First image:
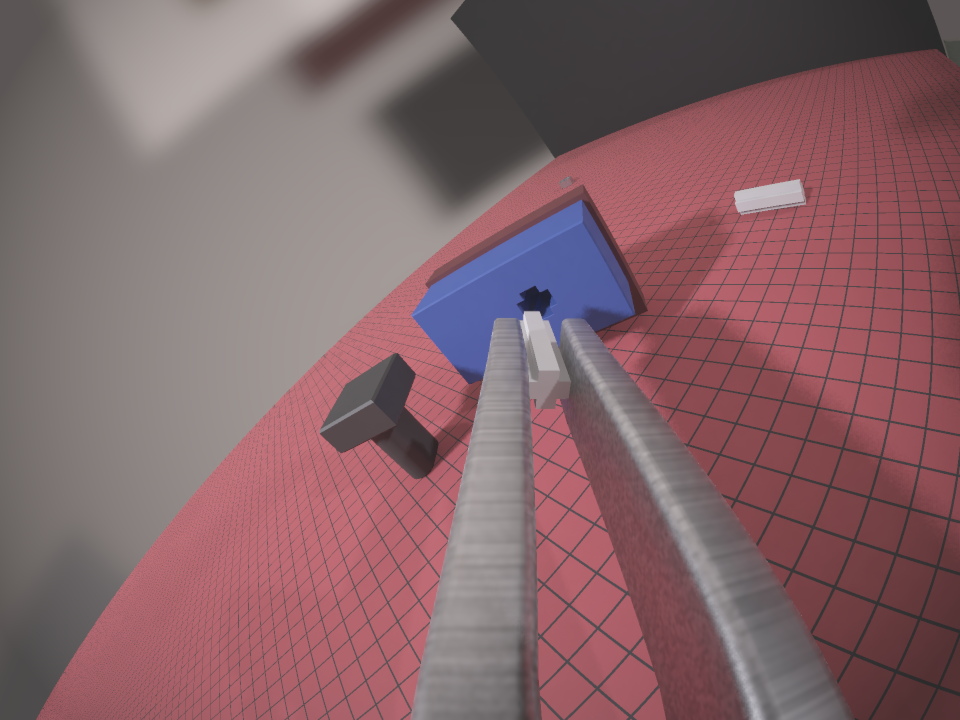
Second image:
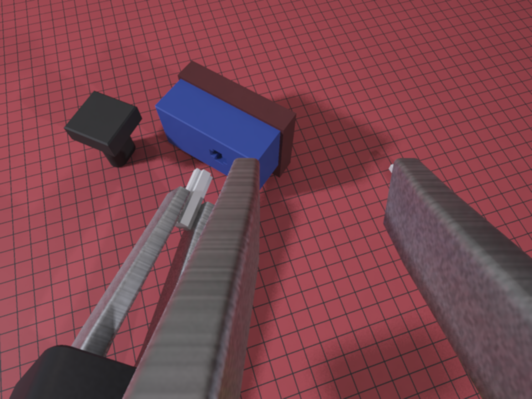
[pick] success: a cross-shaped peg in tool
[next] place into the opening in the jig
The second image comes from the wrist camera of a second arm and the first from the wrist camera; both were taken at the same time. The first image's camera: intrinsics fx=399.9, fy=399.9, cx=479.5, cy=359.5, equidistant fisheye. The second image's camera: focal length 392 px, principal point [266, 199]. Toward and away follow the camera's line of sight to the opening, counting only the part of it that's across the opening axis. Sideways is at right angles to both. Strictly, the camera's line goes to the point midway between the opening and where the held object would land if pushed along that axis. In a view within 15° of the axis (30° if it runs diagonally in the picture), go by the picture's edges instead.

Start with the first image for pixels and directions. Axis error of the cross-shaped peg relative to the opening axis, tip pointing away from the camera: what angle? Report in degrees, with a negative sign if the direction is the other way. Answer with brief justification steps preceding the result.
Tip at [530, 327]
30 mm back along its center line: [543, 375]
If it were straight, that would be at [518, 388]
The difference has a component of 14.9 px closer to the camera
At about 2.86 px/mm, that's 14.9 / 2.86 = 5.2 mm
Its rear end leans asin(5.2 / 30) = 10° that way, so its tip points farther from the camera
=> 10

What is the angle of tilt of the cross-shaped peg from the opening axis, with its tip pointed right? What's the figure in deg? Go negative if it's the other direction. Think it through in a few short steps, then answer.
Tip at [530, 327]
30 mm back along its center line: [543, 375]
If it were straight, that would be at [518, 388]
The difference has a component of 22.2 px right
At about 3.78 px/mm, that's 22.2 / 3.78 = 5.9 mm
Its rear end leans asin(5.9 / 30) = 11° that way, so its tip points left
=> -11

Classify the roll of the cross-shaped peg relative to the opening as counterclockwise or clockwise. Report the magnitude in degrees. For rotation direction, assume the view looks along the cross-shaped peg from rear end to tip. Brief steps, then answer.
Across its tip, its midline runs from [513, 327] to [547, 327]
Matched to the opening, that would run from [516, 336] to [545, 318]
So it's rolled about 35° clockwise
=> Clockwise, 35 degrees

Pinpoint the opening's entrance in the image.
[536, 304]

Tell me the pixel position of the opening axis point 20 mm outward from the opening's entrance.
[530, 335]

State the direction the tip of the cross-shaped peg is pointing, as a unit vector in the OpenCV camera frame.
[0.00, -0.49, 0.87]

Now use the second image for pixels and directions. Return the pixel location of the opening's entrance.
[218, 157]

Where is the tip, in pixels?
[203, 173]

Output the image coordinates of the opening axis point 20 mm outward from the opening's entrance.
[199, 180]

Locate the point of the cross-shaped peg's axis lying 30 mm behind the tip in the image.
[184, 215]

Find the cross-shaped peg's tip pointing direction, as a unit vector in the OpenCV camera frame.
[0.30, -0.86, 0.42]

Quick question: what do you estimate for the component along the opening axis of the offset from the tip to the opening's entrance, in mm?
15.0 mm

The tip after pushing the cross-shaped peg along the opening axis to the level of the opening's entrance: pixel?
[217, 156]

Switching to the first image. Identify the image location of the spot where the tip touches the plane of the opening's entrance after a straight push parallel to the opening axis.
[535, 305]
